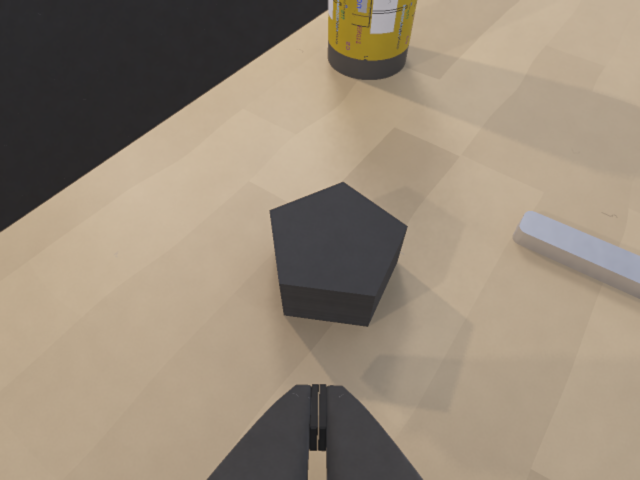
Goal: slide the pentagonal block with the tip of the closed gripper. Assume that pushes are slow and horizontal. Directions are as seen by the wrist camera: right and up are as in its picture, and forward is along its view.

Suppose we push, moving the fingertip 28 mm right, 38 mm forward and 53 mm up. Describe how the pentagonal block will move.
It slides, and turns counterclockwise by about 40° (seen from above).

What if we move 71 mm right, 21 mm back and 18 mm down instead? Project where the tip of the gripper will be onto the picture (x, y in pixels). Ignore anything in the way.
(554, 478)

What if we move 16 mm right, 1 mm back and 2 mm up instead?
(363, 390)

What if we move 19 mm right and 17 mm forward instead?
(366, 377)

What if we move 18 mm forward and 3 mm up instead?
(319, 368)
